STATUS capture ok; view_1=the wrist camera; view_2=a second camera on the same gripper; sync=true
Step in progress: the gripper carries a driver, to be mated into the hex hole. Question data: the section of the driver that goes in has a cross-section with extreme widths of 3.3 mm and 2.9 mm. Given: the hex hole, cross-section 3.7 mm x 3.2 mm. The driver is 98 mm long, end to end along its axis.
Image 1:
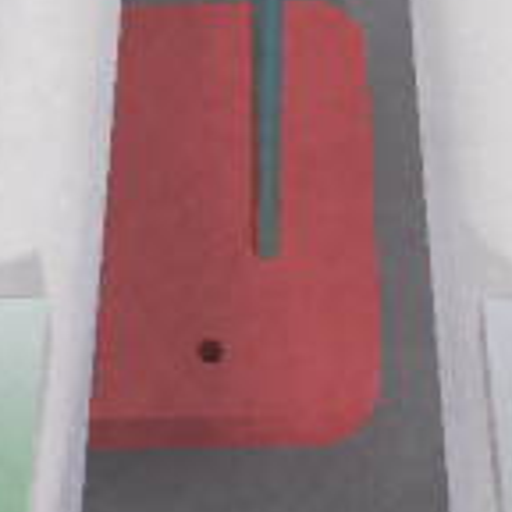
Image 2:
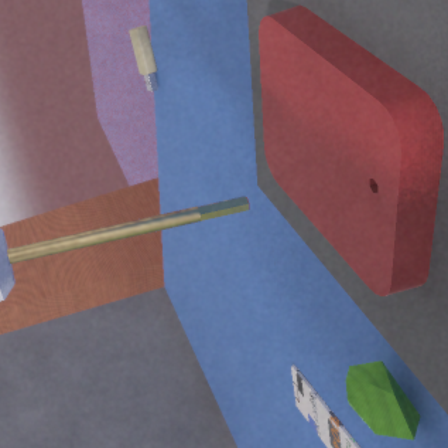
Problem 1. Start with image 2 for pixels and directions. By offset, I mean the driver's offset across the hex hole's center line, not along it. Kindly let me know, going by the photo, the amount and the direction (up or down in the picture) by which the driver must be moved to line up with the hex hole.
Down, 4.3 mm

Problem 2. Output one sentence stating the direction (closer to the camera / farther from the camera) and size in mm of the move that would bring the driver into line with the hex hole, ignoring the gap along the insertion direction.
Move it 7.1 mm farther from the camera.

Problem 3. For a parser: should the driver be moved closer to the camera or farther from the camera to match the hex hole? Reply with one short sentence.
It should be moved farther from the camera.

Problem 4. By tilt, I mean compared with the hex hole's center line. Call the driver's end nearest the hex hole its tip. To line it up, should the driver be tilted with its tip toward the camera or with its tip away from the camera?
Tilt it 2° with its tip away from the camera.

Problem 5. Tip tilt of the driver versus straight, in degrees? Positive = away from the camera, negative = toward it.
-2°

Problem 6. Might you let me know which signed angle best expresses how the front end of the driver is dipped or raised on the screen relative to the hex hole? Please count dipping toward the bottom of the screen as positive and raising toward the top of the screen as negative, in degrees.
+4°
